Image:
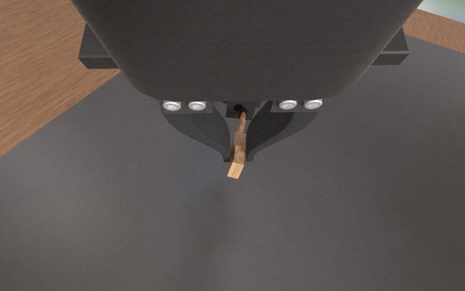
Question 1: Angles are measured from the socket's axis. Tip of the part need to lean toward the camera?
Yes
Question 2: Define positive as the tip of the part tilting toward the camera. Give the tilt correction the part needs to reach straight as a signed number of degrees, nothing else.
2
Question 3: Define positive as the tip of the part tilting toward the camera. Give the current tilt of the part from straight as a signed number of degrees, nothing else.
-2
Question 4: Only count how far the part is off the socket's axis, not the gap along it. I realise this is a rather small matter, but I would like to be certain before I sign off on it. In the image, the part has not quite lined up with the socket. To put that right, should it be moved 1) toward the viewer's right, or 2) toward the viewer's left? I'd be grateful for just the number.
2
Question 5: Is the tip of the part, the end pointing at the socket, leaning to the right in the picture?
Yes
